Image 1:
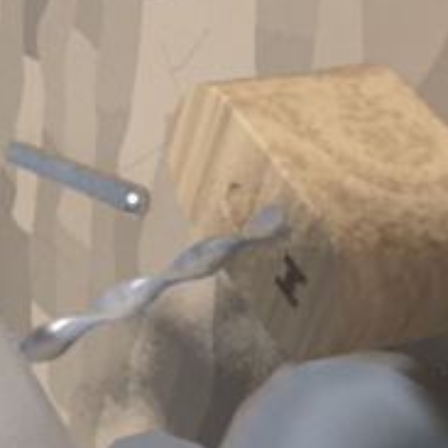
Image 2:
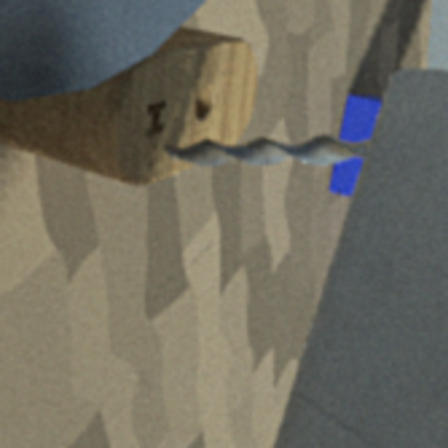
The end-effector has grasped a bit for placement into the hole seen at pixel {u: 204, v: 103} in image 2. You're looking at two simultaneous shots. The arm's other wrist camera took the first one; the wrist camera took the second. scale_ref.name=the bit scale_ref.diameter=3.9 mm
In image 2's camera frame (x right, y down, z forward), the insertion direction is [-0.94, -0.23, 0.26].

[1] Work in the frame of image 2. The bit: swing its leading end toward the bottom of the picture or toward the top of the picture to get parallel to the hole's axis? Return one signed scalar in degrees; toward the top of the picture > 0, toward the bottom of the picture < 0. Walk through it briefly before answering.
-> Leading end at (173, 153)
30 mm back along its center line: (348, 148)
If it were straight, that would be at (363, 204)
The difference has a component of 50.9 px toward the top of the picture
At about 7.75 px/mm, that's 50.9 / 7.75 = 6.6 mm
Its tail end leans asin(6.6 / 30) = 13° that way, so its leading end points toward the bottom of the picture
Answer: +13
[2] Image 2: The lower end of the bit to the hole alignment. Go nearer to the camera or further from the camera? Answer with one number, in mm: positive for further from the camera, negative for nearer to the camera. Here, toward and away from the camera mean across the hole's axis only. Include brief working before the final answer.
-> Image 2: leading end at (173, 153), hole at (204, 103)
Image 1: leading end at (281, 218), hole at (234, 205)
Let g be the gap along the axis, d the offset away from image 2's camera, and s the offset downward in image 2
s ≈ 8.3 mm
In image 2 it looks -2.8 mm out along the axis: 0.87 g + 0.49 d - 0.02 s = -2.8
In image 1 it looks 2.3 mm across the axis (down is positive): -0.89 d - 0.45 s = 2.3
Solving: g = 0.8 mm, d = -6.8 mm
Answer: +6.8
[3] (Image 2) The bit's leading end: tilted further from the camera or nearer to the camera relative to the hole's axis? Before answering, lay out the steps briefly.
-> If it were straight, the bit would be seen about 60° from end-on
It's seen about 47° from end-on
Its tail end leans 60 - 47 = 13° nearer to the camera, so its leading end points further from the camera
Answer: further
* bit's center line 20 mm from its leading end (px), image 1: (127, 299)
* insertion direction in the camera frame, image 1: [0.94, -0.15, 0.32]
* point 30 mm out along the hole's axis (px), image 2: (388, 148)
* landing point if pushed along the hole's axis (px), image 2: (169, 152)
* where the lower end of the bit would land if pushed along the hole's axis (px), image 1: (286, 217)
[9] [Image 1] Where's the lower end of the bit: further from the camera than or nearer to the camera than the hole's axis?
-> nearer
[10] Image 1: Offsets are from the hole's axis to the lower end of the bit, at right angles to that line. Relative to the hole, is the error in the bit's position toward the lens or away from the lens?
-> Toward the lens
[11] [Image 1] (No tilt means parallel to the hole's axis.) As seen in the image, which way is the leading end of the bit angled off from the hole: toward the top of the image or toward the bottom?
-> top
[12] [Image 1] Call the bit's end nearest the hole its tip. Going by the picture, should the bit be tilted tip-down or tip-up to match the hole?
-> tip-down
